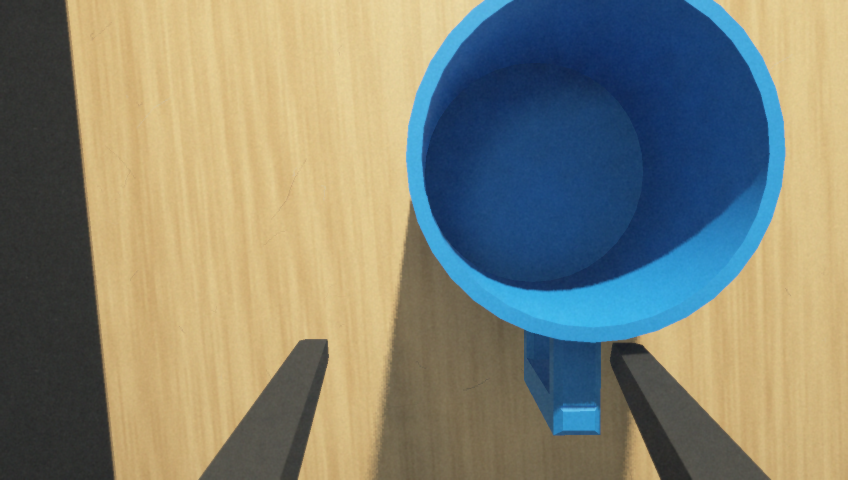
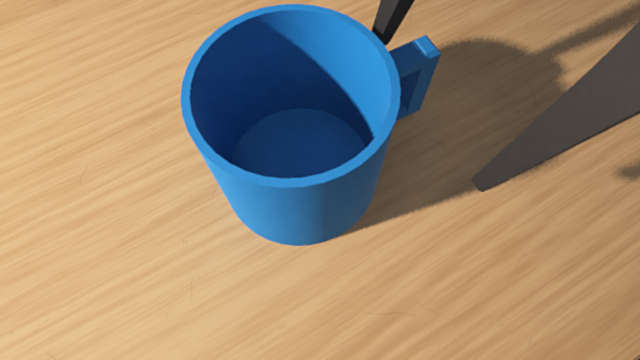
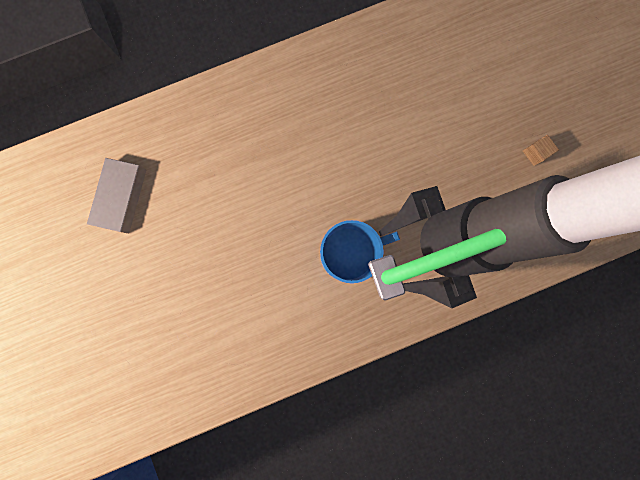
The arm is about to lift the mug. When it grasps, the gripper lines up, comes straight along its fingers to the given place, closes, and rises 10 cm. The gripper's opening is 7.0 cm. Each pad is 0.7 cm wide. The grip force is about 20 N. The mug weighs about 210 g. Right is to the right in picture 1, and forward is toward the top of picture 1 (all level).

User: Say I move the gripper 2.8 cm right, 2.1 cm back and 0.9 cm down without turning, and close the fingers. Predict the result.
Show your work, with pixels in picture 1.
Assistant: Open fingertips: [438, 418] and [703, 421]
Their height above the table: 6.0 cm
Way in: clear.
The fingers overlap it by 0.7 cm from their tips.
Width at the pads: 1.1 cm
Once gripped, the pads press on it head-on.
Weight: about 210 g
Center of mass: [550, 187]
The pads can hold that.
Answer: It's held firmly, and lifts cleanly.

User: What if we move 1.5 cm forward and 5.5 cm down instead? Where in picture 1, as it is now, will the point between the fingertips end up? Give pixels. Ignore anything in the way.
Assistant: [458, 264]

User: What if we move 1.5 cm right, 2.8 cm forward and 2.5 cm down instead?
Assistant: [515, 230]

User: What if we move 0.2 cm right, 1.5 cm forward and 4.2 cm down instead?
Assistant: [467, 269]

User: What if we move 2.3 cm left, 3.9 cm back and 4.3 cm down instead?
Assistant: [390, 434]

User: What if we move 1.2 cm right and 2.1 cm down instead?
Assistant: [508, 332]

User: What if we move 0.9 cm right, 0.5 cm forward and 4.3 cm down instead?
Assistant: [488, 300]
